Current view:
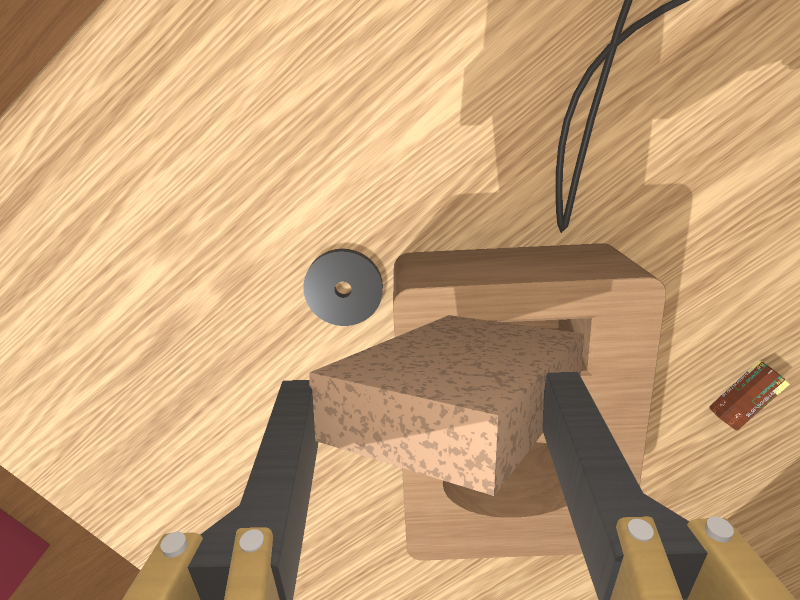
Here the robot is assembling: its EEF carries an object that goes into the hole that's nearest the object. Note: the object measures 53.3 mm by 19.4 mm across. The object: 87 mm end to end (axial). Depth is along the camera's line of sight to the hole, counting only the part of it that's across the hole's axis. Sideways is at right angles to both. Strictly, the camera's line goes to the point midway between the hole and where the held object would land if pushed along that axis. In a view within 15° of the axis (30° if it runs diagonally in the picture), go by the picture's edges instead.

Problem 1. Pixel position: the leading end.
[510, 348]
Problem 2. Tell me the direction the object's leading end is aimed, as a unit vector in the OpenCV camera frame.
[0.51, -0.15, 0.85]
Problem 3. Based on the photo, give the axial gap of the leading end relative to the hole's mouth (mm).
25 mm
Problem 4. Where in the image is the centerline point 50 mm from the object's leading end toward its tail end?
[456, 385]
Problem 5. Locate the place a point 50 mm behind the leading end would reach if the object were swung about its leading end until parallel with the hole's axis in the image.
[544, 422]
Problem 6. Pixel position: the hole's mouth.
[522, 349]
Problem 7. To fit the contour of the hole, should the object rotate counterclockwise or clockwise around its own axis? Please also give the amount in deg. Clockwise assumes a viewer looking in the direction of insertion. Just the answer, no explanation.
counterclockwise, 1 deg
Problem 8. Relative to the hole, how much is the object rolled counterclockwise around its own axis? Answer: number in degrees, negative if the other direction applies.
-1
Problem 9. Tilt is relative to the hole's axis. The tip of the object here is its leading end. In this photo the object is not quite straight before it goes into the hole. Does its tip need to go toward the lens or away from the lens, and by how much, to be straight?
Toward the lens, 24°
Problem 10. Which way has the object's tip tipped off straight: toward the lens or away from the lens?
Away from the lens, by 24°.
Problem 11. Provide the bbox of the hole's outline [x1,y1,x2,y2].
[454, 319, 593, 378]
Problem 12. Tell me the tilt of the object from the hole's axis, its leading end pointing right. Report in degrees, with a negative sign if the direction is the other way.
23
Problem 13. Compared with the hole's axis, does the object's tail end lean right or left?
left
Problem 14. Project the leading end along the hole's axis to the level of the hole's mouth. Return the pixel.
[499, 322]
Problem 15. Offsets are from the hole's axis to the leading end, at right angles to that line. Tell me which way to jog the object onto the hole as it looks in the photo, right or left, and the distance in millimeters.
Right, 4 millimeters
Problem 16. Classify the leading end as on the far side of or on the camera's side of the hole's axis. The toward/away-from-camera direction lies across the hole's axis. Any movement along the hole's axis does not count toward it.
camera's side
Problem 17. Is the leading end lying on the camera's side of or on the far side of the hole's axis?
camera's side
